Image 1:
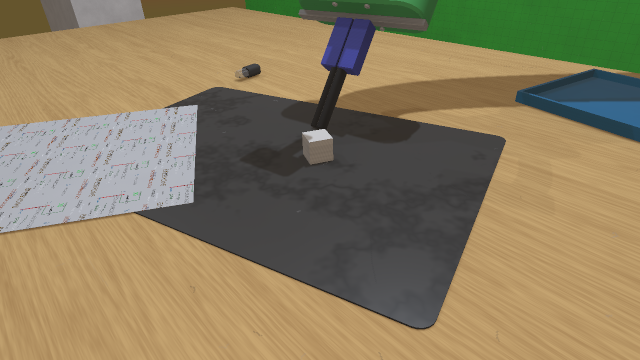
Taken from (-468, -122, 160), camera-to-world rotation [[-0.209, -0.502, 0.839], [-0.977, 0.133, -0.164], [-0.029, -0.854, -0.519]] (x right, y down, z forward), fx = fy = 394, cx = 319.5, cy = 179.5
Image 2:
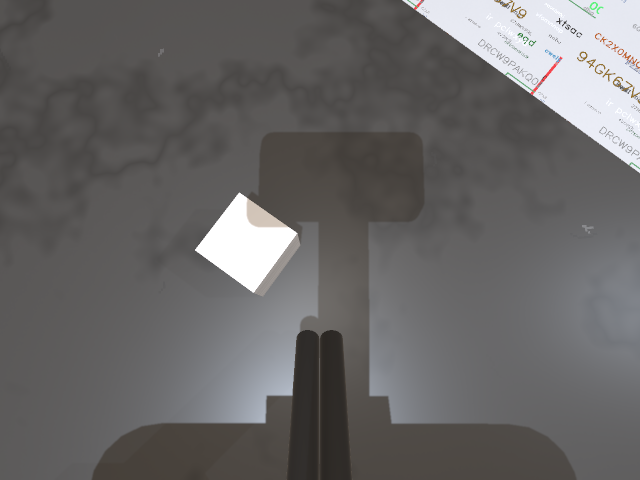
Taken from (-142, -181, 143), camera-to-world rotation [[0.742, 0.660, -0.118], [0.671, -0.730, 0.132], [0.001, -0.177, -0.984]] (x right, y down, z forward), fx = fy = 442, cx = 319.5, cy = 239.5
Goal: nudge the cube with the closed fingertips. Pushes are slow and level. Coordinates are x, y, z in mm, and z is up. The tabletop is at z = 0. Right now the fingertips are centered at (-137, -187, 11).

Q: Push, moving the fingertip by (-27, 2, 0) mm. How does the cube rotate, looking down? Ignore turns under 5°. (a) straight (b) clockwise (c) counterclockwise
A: b

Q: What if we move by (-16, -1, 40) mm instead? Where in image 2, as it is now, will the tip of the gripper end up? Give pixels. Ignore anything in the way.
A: (259, 308)
